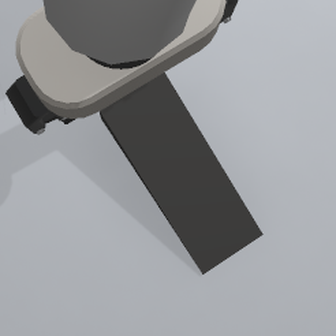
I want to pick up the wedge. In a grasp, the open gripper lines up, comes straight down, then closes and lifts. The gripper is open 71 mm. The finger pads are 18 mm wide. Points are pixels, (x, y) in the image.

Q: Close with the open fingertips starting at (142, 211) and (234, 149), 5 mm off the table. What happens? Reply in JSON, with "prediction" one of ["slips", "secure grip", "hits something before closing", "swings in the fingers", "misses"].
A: {"prediction": "secure grip"}
